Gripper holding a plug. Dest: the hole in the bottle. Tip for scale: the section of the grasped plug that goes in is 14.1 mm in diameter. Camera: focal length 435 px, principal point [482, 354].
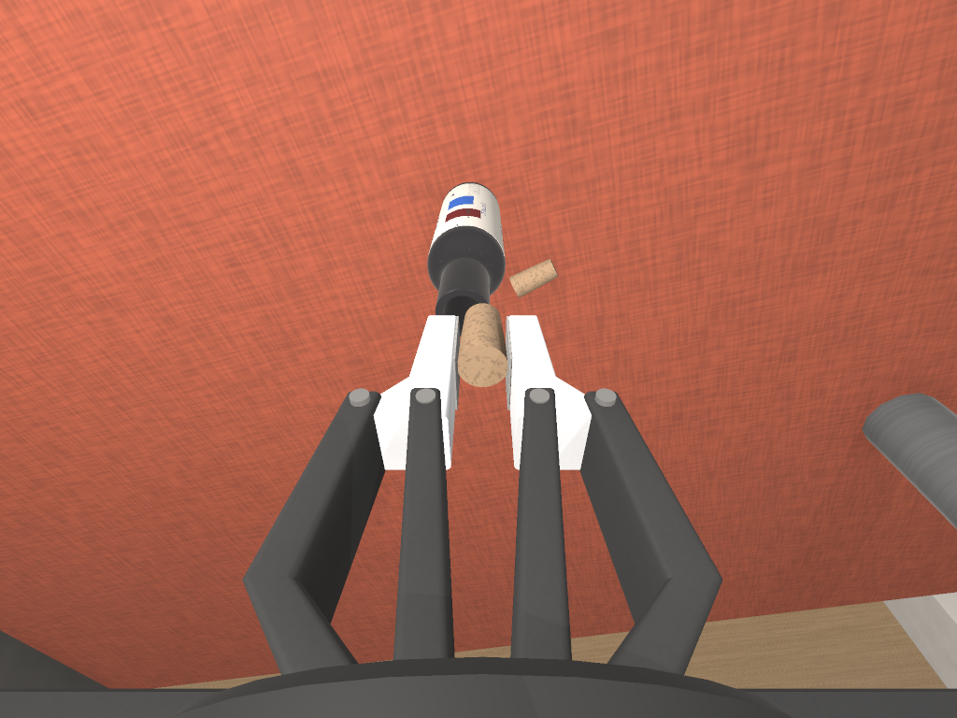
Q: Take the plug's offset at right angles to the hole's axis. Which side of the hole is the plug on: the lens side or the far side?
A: the lens side

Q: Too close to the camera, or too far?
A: Too close.

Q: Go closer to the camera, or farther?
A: Farther.

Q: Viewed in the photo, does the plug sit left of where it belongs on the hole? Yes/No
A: No

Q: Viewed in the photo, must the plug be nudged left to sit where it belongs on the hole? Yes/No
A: Yes

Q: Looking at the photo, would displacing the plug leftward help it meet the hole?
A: Yes
